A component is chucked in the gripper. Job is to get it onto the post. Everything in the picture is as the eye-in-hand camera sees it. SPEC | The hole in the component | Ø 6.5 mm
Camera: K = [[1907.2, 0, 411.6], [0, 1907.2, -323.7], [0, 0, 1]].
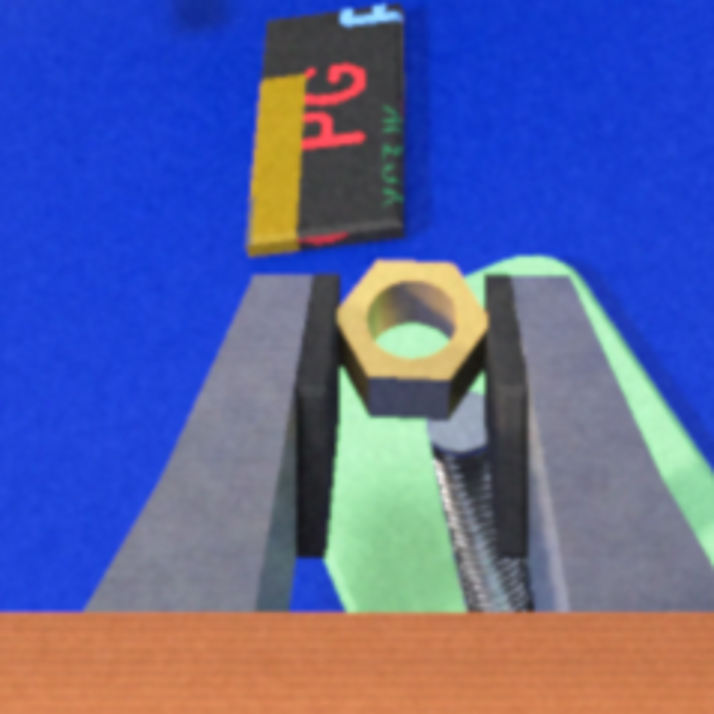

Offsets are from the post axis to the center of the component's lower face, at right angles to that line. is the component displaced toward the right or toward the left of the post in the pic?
toward the left
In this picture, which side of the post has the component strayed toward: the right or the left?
It has strayed toward the left.
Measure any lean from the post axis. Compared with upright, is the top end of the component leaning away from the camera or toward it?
toward
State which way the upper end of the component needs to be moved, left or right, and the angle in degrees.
Left, 7.5 degrees
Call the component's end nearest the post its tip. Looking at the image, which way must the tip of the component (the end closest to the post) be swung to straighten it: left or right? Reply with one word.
right
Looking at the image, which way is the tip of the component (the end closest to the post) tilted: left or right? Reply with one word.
left
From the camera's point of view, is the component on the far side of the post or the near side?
The near side
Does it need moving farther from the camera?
Yes.
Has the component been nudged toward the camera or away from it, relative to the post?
Toward it
